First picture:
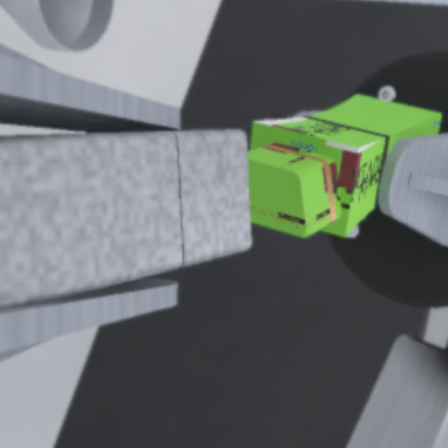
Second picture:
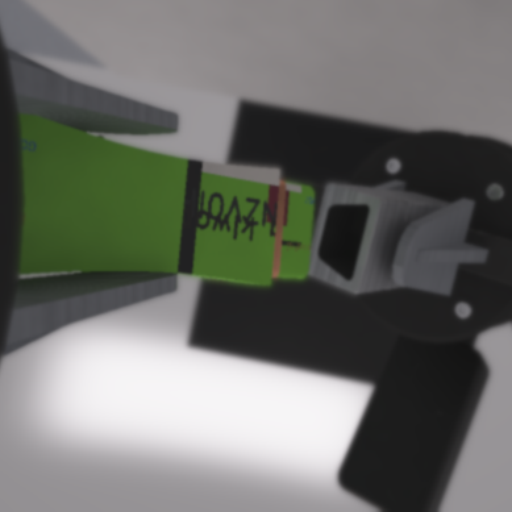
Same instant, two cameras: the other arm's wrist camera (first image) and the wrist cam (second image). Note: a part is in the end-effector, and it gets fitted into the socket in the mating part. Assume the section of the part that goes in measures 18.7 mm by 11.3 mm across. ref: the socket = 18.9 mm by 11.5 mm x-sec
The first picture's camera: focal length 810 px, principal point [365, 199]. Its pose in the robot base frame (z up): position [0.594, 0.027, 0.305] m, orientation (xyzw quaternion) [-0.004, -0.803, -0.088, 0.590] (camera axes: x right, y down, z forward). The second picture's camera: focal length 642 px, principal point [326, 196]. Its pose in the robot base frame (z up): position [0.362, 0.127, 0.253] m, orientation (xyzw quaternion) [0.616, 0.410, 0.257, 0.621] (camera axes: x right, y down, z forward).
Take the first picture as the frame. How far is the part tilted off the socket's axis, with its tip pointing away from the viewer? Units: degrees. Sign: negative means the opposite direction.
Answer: -2
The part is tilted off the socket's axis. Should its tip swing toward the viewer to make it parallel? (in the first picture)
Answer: no
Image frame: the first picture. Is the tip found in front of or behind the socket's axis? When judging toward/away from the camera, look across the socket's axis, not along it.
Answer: behind
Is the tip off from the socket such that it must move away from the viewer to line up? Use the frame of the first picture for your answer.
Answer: no
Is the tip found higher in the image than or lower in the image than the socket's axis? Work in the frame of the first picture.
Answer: lower
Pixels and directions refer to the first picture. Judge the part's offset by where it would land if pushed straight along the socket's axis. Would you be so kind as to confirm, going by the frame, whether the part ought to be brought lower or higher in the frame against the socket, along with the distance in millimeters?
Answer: Higher, 2.5 mm
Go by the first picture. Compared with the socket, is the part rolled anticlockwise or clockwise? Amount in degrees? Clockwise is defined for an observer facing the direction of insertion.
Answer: anticlockwise, 15 degrees
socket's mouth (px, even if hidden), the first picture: [179, 190]
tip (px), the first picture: [262, 194]
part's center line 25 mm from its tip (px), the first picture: [325, 167]
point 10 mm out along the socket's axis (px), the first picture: [221, 184]
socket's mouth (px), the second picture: [341, 237]
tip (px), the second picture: [292, 232]
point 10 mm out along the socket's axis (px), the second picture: [318, 237]
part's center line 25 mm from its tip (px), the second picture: [196, 220]
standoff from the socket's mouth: 24.2 mm
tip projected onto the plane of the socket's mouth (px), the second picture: [353, 232]
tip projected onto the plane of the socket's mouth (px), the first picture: [168, 209]
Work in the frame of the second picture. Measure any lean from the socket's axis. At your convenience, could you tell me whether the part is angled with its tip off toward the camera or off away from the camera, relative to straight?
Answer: Toward
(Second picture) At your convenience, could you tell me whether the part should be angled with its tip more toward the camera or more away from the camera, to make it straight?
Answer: Away
